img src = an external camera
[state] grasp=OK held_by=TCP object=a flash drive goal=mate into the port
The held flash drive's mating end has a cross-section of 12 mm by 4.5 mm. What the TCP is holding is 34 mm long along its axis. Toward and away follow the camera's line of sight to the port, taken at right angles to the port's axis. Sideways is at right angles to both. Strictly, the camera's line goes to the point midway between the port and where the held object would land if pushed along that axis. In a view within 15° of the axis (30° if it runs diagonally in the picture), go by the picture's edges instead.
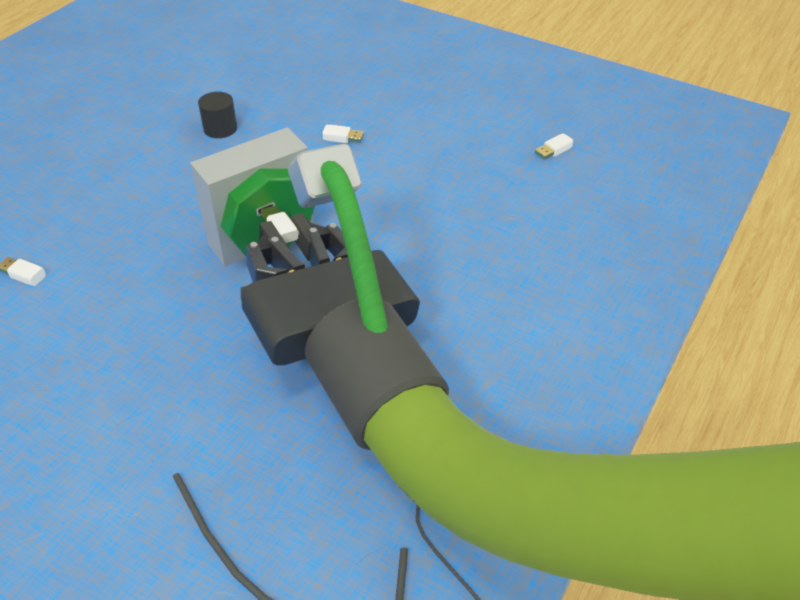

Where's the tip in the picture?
[268, 209]
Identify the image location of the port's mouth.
[265, 209]
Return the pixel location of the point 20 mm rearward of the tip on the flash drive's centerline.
[280, 225]
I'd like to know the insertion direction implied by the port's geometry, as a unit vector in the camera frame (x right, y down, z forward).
[-0.56, -0.60, 0.57]
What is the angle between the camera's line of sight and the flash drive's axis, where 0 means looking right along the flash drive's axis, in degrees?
43.5
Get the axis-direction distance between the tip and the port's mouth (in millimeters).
2
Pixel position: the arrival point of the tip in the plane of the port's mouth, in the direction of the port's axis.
[267, 208]
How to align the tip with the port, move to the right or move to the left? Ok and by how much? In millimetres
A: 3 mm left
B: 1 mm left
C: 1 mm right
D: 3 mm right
B
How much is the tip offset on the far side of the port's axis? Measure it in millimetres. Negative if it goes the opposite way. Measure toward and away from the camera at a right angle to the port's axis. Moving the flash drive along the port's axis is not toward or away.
+1
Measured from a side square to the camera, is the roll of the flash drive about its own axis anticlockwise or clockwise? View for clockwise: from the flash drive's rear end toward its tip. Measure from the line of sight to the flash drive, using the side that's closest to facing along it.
Clockwise
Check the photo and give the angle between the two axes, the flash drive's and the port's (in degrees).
2.6
